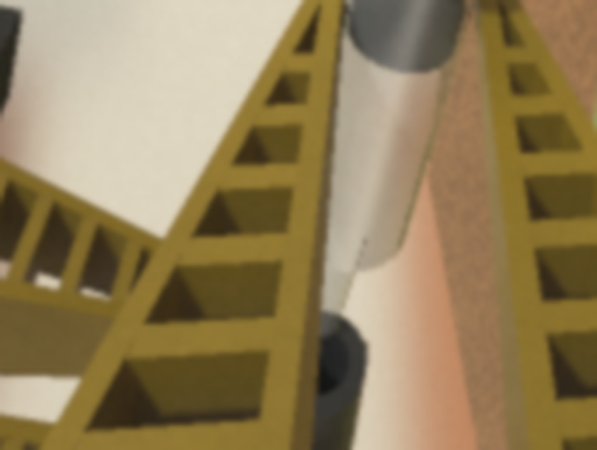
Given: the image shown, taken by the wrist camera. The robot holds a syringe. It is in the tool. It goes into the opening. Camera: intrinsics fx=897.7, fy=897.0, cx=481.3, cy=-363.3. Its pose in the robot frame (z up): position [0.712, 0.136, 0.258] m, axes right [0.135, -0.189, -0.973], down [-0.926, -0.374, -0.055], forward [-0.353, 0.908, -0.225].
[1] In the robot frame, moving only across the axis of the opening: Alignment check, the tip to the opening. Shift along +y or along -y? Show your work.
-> Move right ≈ 0.4 mm, along [-0.02, -0.18, -0.98]
Move farther from the camera ≈ -3.5 mm, along [0.00, 0.98, -0.18]
y: 0.4 × -0.18 + -3.5 × 0.98 = -3.5 mm
Answer: -y

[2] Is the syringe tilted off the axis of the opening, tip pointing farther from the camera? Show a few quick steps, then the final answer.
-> If it were straight, the syringe would be seen about 32° from end-on
It's seen about 38° from end-on
Its rear end leans 38 - 32 = 6° farther from the camera, so its tip points closer to the camera
Answer: No

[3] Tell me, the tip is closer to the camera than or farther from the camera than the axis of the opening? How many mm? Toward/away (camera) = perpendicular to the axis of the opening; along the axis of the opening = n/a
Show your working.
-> Tip at (323, 320), opening at (319, 361)
Gap along the axis ≈ 3.5 mm
Pushed straight in, it lands at (321, 335)
Its miss has a component of 25.9 px farther from the camera
Scale that way ≈ 7.47 px/mm
Offset = 25.9 / 7.47 = 3.5 mm
Answer: Farther, 3.5 mm

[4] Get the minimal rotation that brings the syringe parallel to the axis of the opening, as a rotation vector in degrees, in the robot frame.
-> [0, -6, -5]

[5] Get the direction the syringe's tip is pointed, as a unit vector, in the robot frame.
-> [-0.99, -0.08, 0.13]

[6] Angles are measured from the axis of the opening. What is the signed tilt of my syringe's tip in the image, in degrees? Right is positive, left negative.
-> -5°

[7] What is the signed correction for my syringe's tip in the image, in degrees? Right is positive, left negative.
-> 5°

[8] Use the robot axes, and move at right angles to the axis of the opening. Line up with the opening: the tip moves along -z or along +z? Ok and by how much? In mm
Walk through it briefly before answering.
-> Move right ≈ 0.4 mm, along [-0.02, -0.18, -0.98]
Move farther from the camera ≈ -3.5 mm, along [0.00, 0.98, -0.18]
z: 0.4 × -0.98 + -3.5 × -0.18 = 0.2 mm
Answer: +z, 0.2 mm
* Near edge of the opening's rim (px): (315, 395)
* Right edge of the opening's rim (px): (349, 364)
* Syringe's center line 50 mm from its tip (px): (399, 41)
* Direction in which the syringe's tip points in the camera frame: [-0.25, 0.94, 0.24]
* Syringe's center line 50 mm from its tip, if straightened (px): (360, 65)
